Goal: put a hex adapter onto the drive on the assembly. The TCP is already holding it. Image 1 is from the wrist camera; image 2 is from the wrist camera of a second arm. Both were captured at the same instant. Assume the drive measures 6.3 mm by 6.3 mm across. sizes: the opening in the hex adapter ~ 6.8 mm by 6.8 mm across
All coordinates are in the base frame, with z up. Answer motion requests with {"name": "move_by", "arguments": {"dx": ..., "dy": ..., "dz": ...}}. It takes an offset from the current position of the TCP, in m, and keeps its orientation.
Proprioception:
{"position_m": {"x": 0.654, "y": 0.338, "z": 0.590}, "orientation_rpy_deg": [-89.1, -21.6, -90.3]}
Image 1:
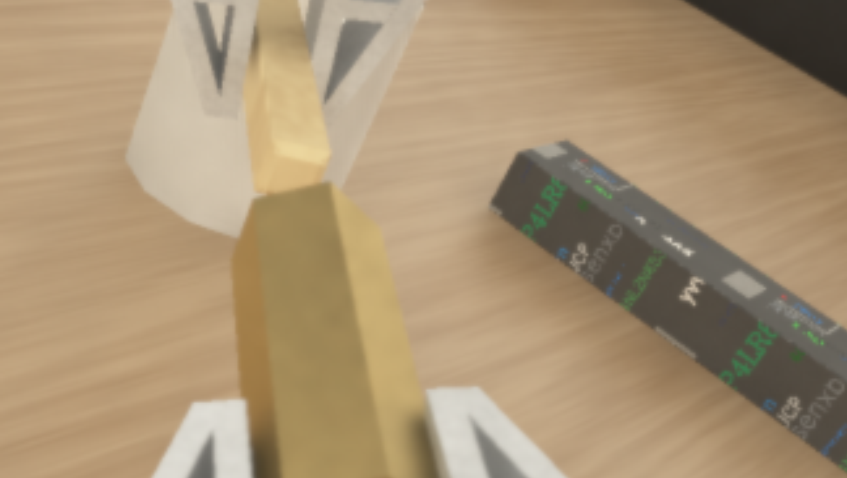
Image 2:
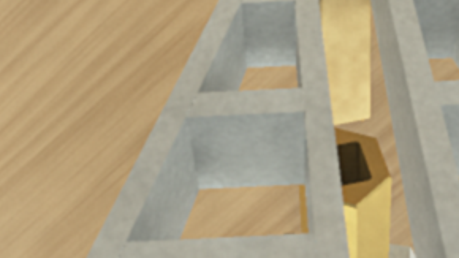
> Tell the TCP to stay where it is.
{"name": "move_by", "arguments": {"dx": 0.000, "dy": 0.000, "dz": 0.000}}
